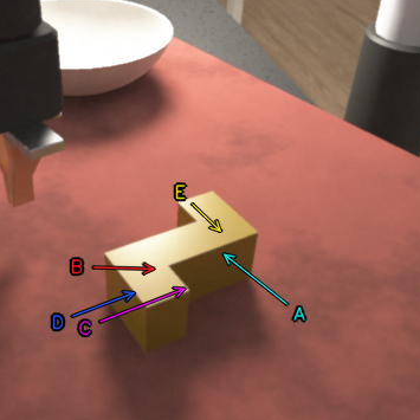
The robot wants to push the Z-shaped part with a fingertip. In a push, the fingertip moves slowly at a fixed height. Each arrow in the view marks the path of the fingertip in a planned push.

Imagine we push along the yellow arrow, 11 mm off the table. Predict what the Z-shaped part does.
It slides, and turns clockwise by about 20° (seen from above).
